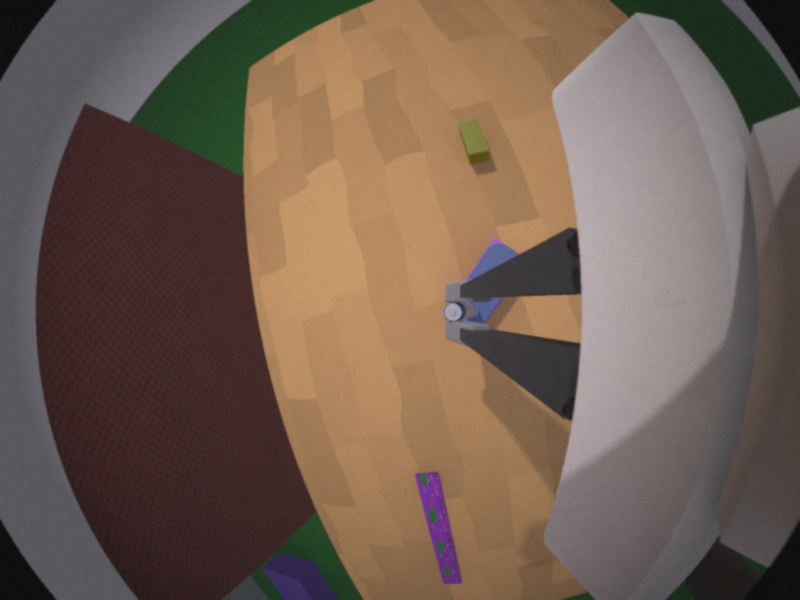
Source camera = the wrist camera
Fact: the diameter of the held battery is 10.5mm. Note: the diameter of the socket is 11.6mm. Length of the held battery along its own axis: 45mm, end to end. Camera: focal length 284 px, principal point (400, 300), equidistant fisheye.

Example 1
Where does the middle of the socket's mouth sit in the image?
(467, 310)
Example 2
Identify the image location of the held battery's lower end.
(467, 309)
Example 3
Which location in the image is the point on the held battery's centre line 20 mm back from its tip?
(461, 310)
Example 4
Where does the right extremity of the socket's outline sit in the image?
(475, 310)
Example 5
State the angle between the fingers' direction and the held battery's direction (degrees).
33°
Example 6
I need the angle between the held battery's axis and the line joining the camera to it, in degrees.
11°
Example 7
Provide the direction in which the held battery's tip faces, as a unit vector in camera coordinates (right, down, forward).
[0.41, 0.01, 0.91]
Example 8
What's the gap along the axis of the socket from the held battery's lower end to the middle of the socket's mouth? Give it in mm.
Hard to tell from nearly end-on: roughly 7 to 29 mm. A look from the side would help.
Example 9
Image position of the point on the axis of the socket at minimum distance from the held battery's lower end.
(466, 310)
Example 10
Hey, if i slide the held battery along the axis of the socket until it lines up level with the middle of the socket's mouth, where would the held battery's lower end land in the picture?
(468, 309)
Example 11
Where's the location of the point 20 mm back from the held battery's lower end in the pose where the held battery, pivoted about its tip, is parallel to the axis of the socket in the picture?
(466, 309)
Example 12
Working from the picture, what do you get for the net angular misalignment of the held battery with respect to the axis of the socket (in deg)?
8°
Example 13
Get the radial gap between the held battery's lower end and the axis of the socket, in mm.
1.0 mm
